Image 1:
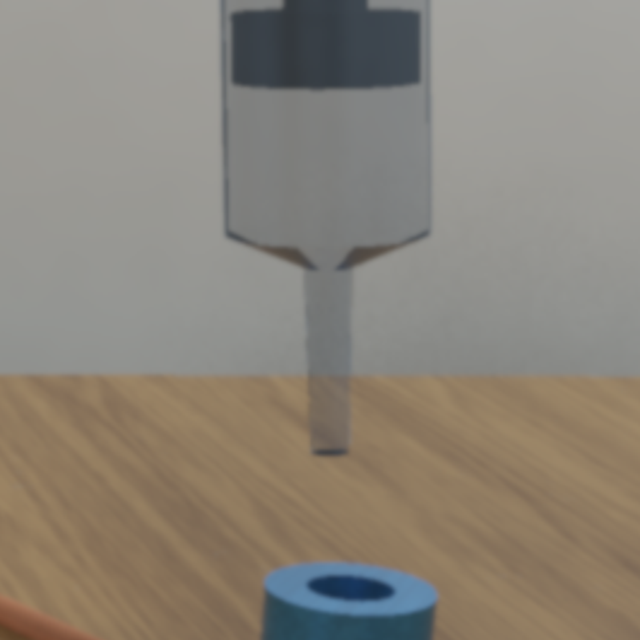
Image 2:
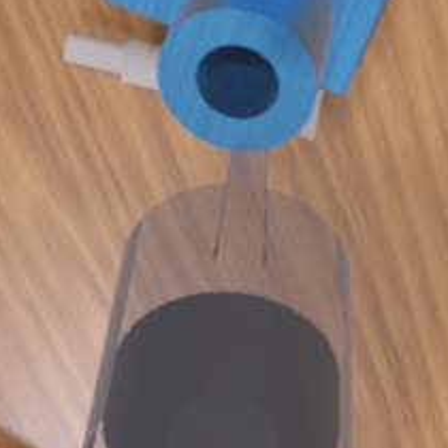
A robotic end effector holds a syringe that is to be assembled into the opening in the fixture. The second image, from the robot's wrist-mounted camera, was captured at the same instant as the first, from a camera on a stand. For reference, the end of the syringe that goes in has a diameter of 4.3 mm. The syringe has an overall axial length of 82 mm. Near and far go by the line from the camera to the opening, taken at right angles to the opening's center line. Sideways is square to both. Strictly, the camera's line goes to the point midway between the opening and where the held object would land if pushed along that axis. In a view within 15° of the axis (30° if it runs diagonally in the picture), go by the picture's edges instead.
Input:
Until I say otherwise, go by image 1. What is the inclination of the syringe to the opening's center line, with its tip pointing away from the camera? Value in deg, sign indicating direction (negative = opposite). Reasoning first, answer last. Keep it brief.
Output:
Tip at x=330, y=452
30 mm back along its center line: x=326, y=112
If it were straight, that would be at x=358, y=114
The difference has a component of 1.1 px farther from the camera
At about 1.35 px/mm, that's 1.1 / 1.35 = 0.8 mm
Its back end leans asin(0.8 / 30) = 2° that way, so its tip points closer to the camera
So: -2
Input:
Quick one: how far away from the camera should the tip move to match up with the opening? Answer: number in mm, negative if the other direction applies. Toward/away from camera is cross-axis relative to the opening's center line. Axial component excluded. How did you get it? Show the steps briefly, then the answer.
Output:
Image 1: tip at x=330, y=452, opening at x=351, y=588
Image 2: tip at x=249, y=154, opening at x=237, y=82
Let g be the gap along the axis, d the offset away from image 1's camera, and s the offset to the right in image 1
s ≈ -2.9 mm
In image 1 it looks 11.7 mm out along the axis: 0.96 g + 0.29 d = 11.7
In image 2 it looks 5.9 mm out along the axis: 0.46 g + 0.86 d + 0.2 s = 5.9
Solving: g = 11.8 mm, d = 1.2 mm
So: -1.2
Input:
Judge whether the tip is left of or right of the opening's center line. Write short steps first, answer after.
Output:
Tip at x=330, y=452, opening at x=351, y=588
Gap along the axis ≈ 11.9 mm
Pushed straight in, it lands at x=319, y=582
Its miss has a component of 32.3 px left
Scale that way ≈ 11.18 px/mm
Offset = 32.3 / 11.18 = 2.9 mm
So: left
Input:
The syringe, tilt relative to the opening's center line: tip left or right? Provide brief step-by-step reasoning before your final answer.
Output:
Tip at x=330, y=452
30 mm back along its center line: x=326, y=112
If it were straight, that would be at x=358, y=114
The difference has a component of 32.0 px left
At about 11.59 px/mm, that's 32.0 / 11.59 = 2.8 mm
Its back end leans asin(2.8 / 30) = 5° that way, so its tip points right
So: right
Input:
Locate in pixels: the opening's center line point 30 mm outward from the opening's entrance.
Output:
x=379, y=256
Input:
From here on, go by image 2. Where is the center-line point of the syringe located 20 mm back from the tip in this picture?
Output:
x=237, y=280
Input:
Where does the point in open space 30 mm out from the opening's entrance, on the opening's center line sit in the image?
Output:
x=182, y=243
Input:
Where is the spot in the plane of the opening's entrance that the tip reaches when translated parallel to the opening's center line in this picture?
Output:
x=266, y=96
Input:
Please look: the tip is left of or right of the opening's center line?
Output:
right
